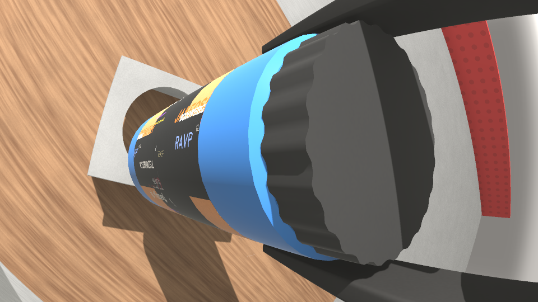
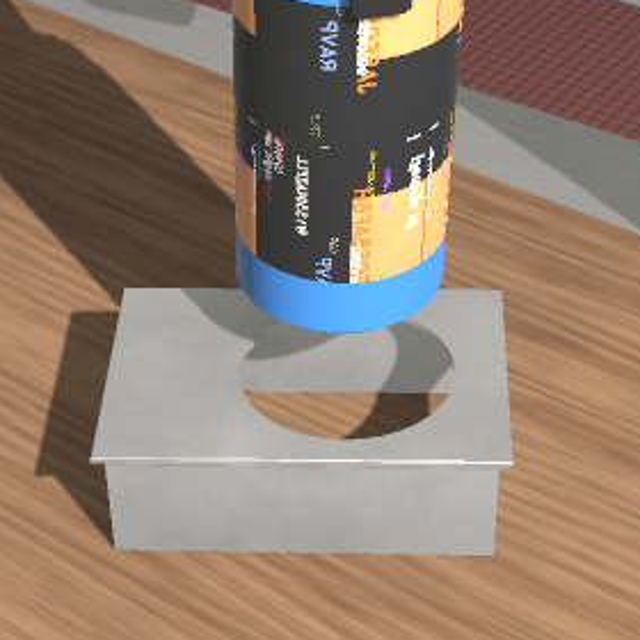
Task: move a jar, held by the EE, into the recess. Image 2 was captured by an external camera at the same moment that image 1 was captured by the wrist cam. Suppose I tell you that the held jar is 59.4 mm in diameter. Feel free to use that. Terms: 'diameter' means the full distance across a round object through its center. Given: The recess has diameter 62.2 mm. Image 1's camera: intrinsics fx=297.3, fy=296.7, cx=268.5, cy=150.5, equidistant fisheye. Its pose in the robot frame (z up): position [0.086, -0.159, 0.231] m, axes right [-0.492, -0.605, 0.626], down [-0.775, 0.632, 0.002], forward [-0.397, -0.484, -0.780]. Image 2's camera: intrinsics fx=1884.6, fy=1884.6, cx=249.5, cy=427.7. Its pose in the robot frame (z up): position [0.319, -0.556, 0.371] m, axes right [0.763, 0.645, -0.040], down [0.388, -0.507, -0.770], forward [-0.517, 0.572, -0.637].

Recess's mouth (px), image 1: (166, 131)
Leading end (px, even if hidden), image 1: (174, 160)
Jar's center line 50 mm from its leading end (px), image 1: (209, 157)
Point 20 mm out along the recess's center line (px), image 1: (176, 129)
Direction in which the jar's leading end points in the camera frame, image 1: [-0.61, 0.06, 0.79]
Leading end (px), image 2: (339, 272)
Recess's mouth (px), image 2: (346, 370)
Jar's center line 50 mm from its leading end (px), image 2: (343, 126)
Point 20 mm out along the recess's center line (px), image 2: (346, 314)
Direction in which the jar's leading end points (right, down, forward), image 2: [0.01, 0.74, 0.68]
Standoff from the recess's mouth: 21.4 mm
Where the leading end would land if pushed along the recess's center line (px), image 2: (340, 331)
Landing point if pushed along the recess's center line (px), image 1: (163, 159)
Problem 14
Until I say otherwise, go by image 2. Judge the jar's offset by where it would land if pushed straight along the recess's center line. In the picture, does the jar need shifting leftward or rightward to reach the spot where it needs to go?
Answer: It needs shifting rightward.
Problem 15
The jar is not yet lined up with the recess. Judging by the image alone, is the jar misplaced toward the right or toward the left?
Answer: Toward the left
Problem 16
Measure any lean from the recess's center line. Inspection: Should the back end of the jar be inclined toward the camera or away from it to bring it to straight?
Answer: The back end should be inclined 3.0° away from the camera.
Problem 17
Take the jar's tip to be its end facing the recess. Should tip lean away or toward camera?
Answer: toward
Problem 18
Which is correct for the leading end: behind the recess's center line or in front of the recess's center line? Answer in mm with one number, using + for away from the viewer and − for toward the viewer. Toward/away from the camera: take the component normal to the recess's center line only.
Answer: 18.7
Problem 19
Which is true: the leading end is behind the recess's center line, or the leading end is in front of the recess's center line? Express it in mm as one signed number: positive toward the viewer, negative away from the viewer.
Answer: -18.7
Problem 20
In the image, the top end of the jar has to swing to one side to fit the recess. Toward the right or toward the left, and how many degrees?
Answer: Toward the left, 1.9°
